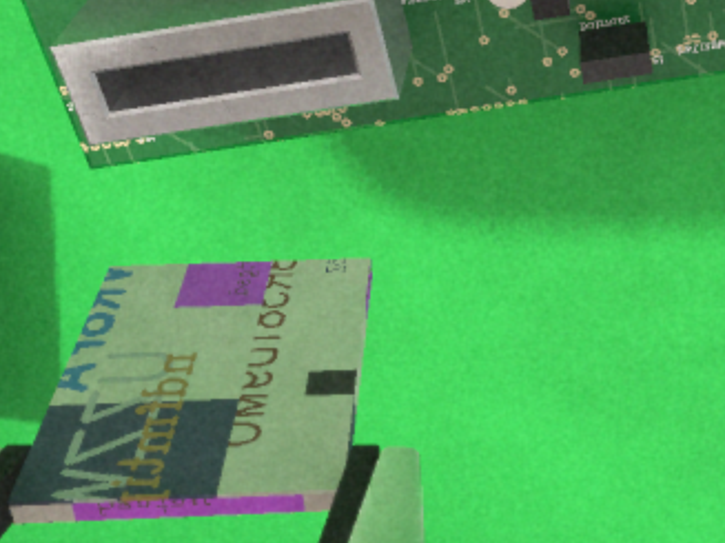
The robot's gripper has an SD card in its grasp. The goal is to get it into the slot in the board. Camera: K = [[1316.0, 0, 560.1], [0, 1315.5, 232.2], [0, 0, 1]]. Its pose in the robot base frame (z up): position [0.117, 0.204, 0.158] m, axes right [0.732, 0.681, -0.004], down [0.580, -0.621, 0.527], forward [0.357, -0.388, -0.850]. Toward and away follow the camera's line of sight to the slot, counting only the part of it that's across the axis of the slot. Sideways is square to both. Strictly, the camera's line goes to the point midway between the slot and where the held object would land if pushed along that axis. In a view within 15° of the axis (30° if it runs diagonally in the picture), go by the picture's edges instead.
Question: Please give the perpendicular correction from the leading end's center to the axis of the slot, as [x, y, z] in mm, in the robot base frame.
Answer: [-10.7, 5.3, 0.0]
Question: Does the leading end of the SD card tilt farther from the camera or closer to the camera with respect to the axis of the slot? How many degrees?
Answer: Farther, 2 deg
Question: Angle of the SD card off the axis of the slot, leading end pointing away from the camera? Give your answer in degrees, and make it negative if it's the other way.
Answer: 2
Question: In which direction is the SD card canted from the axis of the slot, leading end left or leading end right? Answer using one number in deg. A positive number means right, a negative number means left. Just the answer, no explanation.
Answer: -3
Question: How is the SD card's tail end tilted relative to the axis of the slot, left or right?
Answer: Right
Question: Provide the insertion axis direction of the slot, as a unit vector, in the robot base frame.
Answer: [0.00, 0.00, -1.00]
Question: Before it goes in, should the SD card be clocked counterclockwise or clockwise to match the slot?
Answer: counterclockwise
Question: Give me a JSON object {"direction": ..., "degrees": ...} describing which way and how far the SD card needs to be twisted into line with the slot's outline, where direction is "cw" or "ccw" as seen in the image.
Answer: {"direction": "ccw", "degrees": 10}
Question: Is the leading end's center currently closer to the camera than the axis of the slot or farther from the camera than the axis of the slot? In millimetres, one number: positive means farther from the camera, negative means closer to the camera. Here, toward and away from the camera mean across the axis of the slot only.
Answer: 7.9
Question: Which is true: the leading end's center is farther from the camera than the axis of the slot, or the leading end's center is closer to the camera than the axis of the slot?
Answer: Farther
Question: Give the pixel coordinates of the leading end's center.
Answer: (242, 270)
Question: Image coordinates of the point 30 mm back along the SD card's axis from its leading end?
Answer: (182, 489)
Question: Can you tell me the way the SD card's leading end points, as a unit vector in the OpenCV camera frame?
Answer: [-0.06, -0.52, 0.85]
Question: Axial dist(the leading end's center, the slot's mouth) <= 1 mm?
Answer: No
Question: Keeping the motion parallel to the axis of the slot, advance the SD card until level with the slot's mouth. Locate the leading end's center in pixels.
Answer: (279, 171)
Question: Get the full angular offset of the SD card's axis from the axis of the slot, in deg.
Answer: 4 deg
